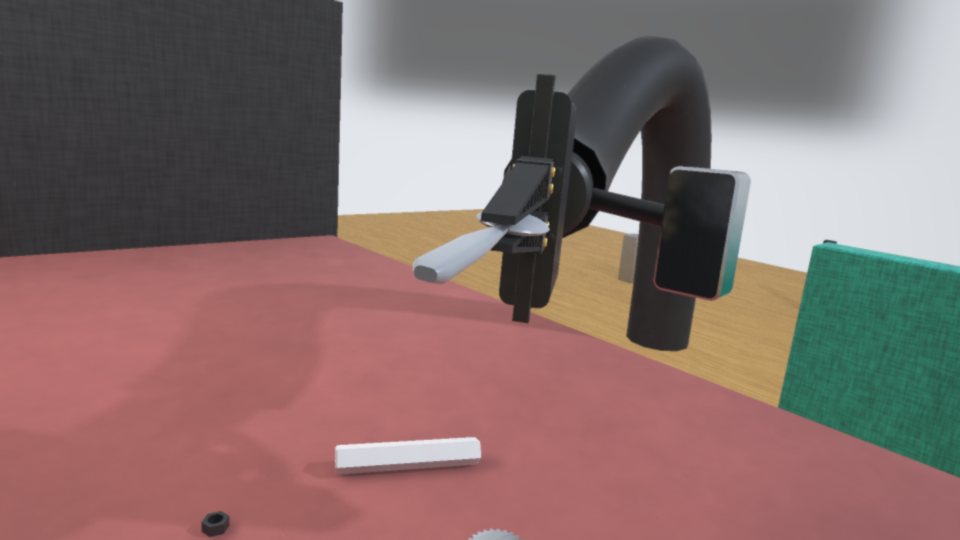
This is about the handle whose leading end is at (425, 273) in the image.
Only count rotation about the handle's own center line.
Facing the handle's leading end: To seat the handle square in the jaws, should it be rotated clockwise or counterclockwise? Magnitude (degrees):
7.4° counterclockwise
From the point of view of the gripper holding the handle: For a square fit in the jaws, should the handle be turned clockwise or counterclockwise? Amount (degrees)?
7.4° clockwise
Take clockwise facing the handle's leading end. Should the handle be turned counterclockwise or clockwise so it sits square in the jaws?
Counterclockwise
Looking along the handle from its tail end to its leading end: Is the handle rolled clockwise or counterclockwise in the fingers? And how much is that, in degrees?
7.4° counterclockwise
